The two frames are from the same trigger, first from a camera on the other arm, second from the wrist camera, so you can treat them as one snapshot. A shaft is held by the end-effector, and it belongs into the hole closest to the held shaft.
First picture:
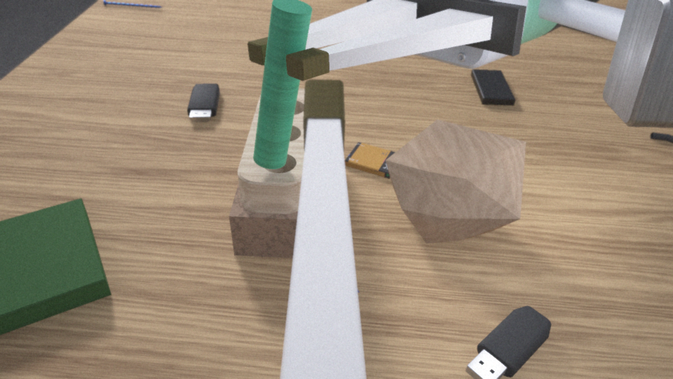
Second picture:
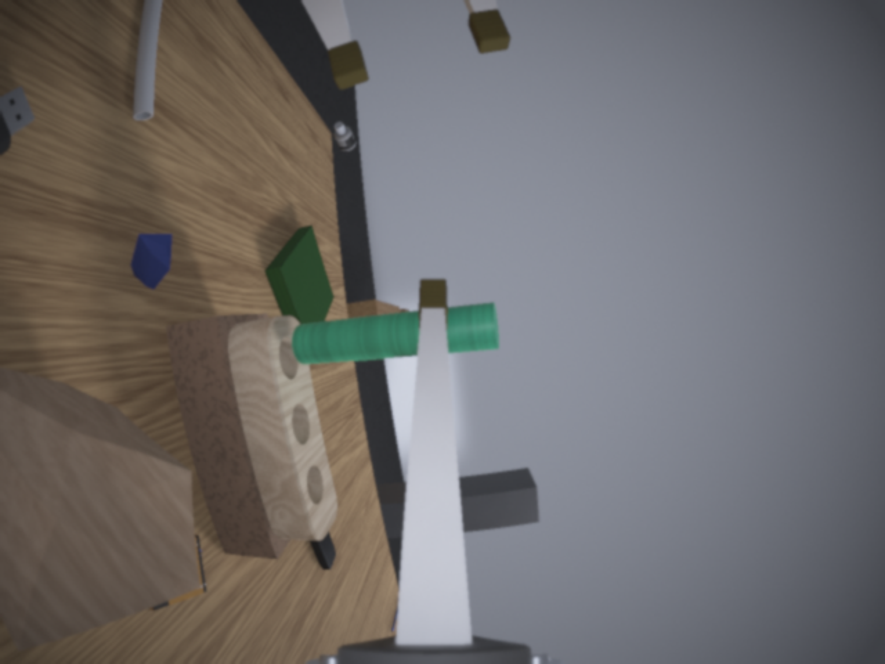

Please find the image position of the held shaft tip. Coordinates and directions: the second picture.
(303, 344)
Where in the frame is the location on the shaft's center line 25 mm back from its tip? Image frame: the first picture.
(276, 114)
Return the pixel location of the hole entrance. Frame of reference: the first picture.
(279, 162)
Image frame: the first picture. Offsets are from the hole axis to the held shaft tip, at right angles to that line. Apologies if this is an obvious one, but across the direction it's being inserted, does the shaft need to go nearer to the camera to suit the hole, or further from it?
further
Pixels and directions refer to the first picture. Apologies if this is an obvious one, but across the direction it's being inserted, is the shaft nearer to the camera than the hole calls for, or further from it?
nearer
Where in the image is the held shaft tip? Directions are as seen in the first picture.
(269, 159)
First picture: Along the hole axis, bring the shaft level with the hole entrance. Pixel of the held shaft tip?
(270, 167)
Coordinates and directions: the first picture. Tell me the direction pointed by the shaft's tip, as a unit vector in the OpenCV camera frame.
[-0.20, 0.77, 0.61]
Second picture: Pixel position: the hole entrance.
(288, 358)
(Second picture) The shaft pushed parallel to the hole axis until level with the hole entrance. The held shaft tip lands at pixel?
(291, 346)
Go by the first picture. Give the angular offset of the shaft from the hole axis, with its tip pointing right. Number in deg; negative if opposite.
-10
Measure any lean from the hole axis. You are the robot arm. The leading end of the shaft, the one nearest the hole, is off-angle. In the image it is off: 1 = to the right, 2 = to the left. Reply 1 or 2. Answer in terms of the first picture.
2
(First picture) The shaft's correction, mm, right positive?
4.6 mm
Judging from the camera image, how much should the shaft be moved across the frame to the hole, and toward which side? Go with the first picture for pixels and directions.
4.6 mm toward the right
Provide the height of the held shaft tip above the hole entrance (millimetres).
5.2
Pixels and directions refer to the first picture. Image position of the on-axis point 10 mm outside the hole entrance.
(278, 146)
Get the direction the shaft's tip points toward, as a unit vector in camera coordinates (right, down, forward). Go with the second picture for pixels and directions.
[-0.97, 0.09, 0.22]
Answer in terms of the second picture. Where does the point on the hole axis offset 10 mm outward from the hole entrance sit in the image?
(312, 355)
